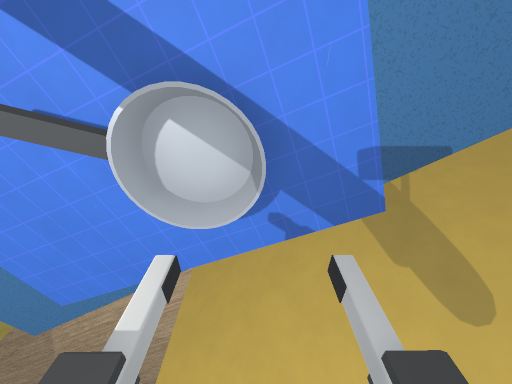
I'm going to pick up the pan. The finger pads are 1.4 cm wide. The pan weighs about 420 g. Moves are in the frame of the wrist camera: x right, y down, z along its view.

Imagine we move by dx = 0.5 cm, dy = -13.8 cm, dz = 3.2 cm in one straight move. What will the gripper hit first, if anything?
The pan

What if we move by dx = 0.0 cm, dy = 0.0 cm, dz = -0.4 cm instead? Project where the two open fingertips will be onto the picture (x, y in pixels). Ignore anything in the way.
[176, 265] and [332, 265]

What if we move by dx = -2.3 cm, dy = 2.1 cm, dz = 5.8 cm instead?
[178, 263] and [279, 263]

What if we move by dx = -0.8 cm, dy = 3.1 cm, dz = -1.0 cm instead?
[158, 325] and [322, 325]
